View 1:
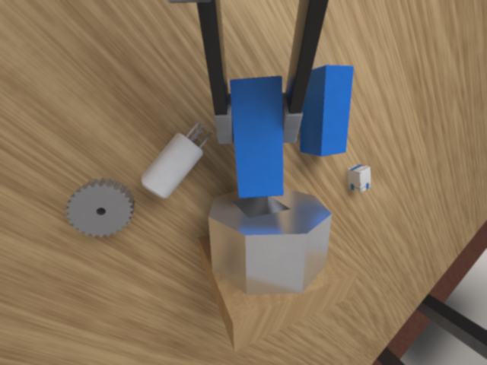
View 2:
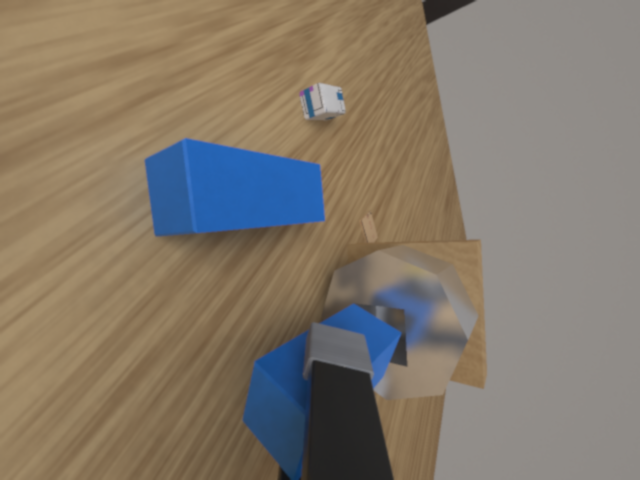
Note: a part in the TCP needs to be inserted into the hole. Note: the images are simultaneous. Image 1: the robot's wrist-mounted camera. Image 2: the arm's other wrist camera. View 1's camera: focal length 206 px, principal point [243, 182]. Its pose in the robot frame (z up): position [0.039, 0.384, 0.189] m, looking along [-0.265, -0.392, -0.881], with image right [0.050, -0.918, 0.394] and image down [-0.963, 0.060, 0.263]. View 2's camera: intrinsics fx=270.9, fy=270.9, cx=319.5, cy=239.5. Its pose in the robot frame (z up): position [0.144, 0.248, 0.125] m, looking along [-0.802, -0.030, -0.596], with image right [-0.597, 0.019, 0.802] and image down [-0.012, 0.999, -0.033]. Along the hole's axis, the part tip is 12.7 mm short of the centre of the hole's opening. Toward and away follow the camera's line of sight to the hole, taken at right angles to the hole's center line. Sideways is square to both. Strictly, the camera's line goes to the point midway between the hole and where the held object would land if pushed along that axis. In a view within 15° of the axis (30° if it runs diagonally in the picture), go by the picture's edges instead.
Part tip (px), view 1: [259, 190]
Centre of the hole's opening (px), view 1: [259, 204]
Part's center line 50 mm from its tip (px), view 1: [256, 127]
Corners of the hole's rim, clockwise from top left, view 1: [231, 201], [267, 194], [290, 209], [248, 218]
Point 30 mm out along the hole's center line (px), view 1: [259, 169]
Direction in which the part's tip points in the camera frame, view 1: [0.07, 0.95, 0.29]
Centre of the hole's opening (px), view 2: [378, 333]
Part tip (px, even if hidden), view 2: [368, 338]
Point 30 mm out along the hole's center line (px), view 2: [356, 351]
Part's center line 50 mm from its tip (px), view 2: [320, 380]
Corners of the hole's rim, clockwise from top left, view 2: [353, 303], [404, 309], [407, 367], [356, 354]
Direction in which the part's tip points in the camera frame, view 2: [0.61, -0.11, 0.79]
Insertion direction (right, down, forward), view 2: [0.59, -0.06, 0.80]
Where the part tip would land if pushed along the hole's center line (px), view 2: [377, 332]
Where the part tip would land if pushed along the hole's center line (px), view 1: [259, 204]
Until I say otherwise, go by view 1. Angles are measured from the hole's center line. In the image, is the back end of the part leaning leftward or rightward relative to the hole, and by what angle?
Leftward, 3°
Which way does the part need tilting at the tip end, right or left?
Left
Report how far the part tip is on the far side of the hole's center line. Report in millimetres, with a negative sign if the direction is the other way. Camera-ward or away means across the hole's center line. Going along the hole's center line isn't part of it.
1
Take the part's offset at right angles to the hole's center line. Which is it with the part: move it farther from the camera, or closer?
Move it closer to the camera, 1 mm.
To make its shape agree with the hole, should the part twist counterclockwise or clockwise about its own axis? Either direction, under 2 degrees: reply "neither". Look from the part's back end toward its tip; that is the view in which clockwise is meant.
Counterclockwise
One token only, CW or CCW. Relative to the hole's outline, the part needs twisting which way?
CCW
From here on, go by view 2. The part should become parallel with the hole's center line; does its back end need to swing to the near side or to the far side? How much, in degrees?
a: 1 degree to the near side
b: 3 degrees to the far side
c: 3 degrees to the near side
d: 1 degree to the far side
c
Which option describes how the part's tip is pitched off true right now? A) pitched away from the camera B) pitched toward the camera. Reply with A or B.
B
